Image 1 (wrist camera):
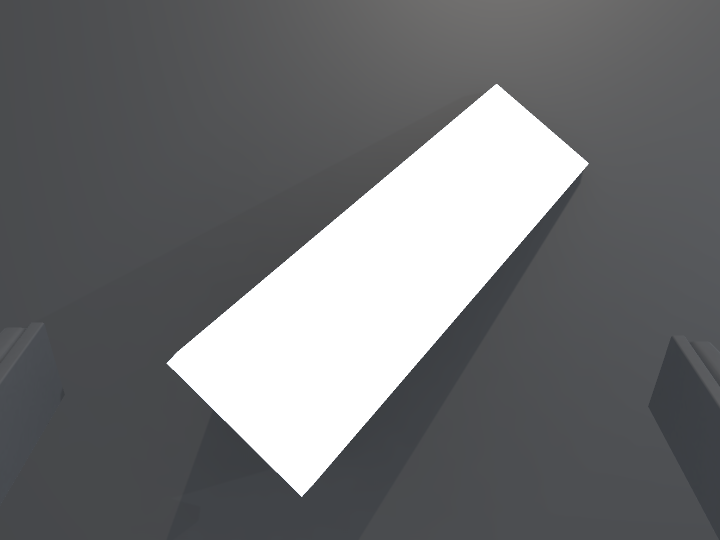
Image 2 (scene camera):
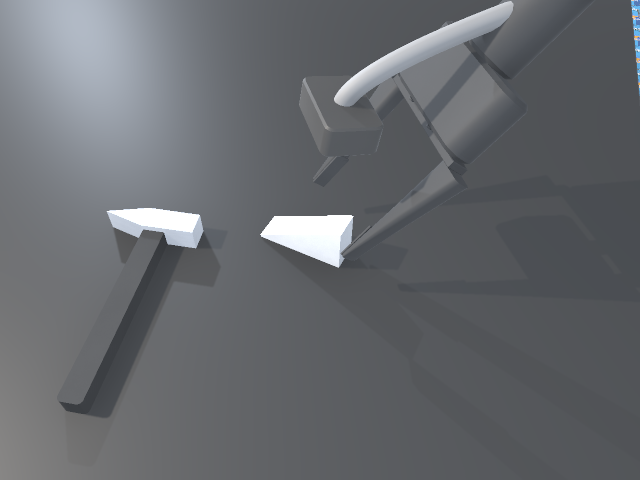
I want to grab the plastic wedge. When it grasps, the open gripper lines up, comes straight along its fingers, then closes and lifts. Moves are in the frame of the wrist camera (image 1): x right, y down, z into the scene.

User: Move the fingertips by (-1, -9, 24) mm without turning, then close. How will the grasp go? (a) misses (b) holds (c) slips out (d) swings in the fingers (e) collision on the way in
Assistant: b
